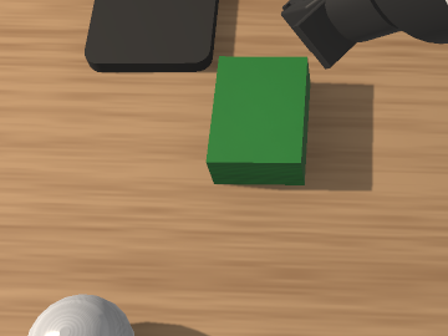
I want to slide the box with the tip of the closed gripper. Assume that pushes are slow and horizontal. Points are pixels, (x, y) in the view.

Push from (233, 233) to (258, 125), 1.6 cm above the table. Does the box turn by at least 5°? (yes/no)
no
